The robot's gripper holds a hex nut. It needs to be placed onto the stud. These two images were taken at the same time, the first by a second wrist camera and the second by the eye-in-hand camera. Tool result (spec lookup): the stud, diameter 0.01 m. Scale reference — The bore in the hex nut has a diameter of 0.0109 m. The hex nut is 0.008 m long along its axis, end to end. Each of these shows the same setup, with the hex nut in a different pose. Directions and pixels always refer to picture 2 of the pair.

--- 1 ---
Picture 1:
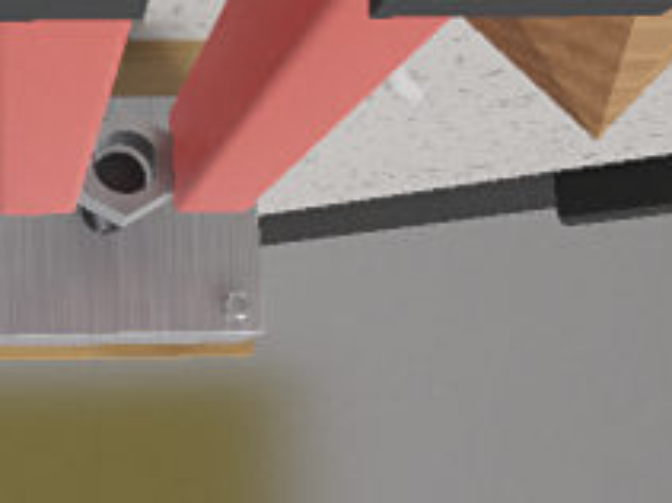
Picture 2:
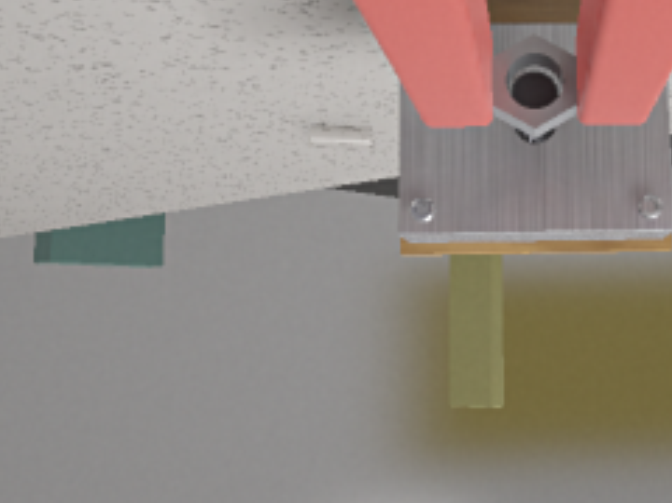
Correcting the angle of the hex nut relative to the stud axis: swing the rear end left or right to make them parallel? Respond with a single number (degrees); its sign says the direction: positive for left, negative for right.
0
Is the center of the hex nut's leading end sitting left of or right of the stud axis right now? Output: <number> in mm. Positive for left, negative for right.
0.0
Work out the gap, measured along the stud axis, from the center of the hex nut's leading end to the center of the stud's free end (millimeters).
1.1 mm

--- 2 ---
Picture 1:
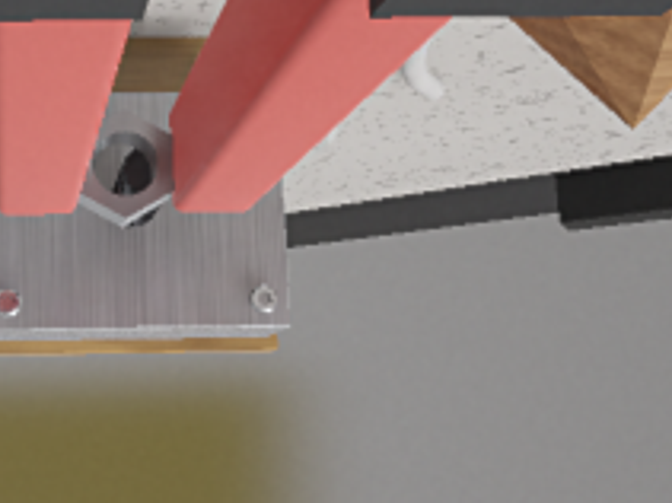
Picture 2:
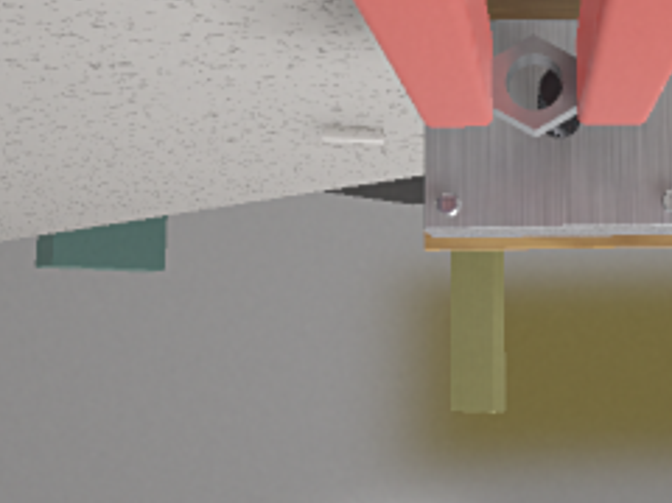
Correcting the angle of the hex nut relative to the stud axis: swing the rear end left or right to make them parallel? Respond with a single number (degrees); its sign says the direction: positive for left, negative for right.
-1
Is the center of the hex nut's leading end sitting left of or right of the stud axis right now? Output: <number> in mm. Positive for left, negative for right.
5.5
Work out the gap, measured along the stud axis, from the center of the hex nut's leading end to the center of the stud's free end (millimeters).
1.5 mm
